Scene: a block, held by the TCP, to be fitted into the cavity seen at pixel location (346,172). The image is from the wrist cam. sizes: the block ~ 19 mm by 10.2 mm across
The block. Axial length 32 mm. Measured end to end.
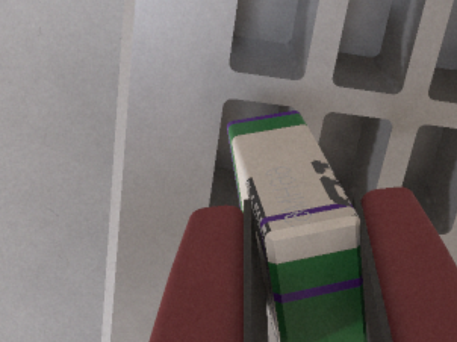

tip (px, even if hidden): (271,175)
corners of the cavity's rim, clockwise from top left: (325,111), (394,120), (366,227), (301,221)
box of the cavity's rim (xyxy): [301, 111, 394, 227]
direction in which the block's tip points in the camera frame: [-0.28, -0.50, 0.82]

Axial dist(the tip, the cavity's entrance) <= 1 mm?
no
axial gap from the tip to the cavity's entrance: 11.5 mm
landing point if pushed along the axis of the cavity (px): (263,140)
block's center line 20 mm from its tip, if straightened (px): (287,253)

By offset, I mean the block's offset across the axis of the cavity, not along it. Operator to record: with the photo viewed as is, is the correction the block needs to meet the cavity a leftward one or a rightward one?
Rightward

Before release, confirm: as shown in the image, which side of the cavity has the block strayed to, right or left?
Left

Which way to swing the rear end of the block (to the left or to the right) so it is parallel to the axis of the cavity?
left

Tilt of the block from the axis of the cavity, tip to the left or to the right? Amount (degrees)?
5° left

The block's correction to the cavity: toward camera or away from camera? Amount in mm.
Away from camera, 9.7 mm.

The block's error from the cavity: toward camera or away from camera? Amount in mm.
Toward camera, 9.7 mm.

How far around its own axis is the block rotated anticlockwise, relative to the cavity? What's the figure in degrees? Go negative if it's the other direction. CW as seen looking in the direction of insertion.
+16

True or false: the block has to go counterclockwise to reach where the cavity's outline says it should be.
False.
